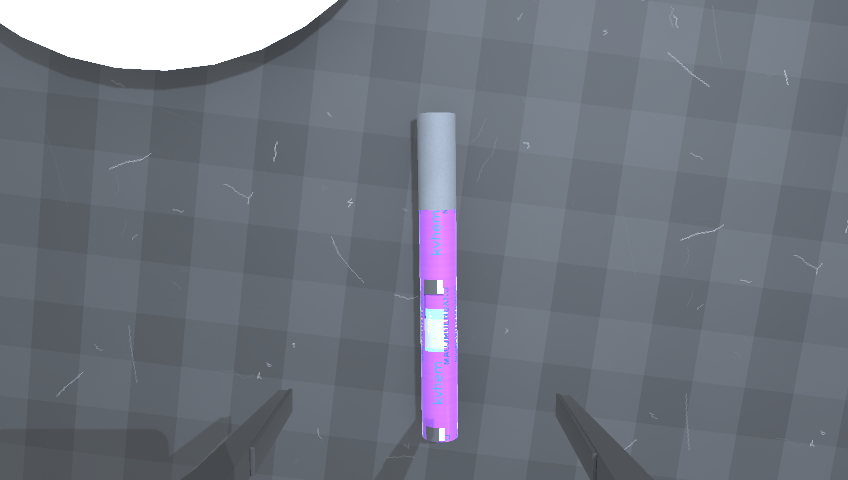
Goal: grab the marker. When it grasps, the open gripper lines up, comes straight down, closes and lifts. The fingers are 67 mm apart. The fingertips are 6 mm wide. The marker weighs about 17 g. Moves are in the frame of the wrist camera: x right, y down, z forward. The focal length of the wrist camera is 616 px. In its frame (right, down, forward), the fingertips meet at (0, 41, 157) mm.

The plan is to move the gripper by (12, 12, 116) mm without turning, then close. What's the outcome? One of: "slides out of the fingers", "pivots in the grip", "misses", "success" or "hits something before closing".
success
